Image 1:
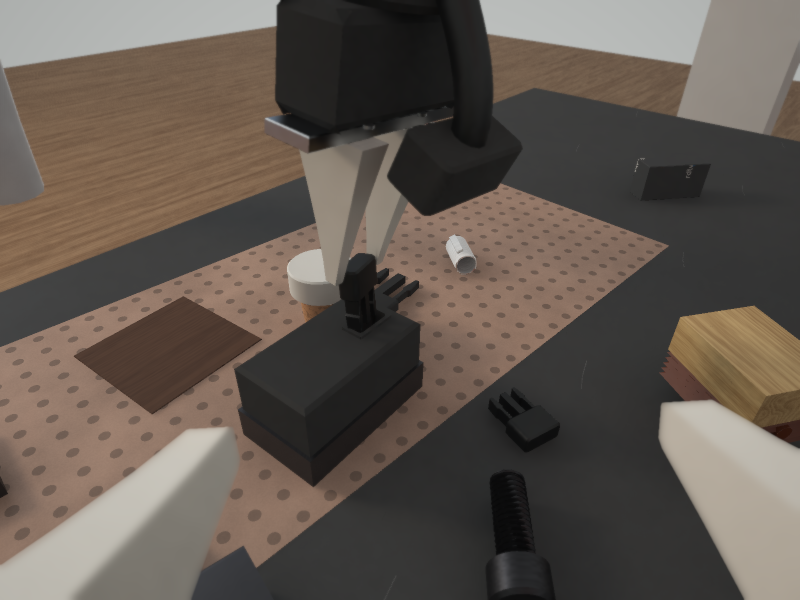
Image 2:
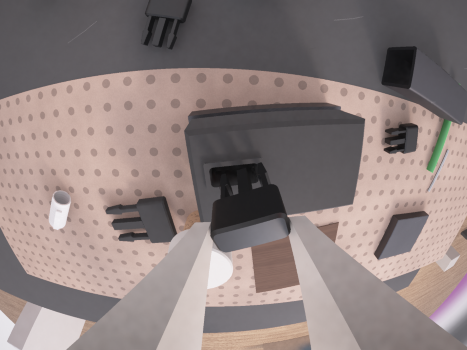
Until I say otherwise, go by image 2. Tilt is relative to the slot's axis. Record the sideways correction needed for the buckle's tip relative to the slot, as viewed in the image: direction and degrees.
Left, 4°

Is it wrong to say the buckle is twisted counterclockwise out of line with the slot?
No

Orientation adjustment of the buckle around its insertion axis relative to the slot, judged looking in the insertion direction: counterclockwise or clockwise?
clockwise

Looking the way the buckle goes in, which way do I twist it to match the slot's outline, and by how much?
Clockwise, 15°

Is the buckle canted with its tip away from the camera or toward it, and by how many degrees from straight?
Tip toward the camera, 6°

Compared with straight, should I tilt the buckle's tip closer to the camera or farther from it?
Farther from the camera.

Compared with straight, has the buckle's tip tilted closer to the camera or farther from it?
Closer to the camera.

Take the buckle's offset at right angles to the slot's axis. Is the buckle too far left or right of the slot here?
right

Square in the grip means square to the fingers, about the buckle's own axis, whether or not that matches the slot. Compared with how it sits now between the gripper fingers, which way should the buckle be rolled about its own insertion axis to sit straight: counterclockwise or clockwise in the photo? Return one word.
clockwise

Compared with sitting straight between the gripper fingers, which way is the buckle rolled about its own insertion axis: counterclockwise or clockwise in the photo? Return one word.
counterclockwise

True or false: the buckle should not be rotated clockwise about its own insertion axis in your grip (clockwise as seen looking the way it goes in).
False
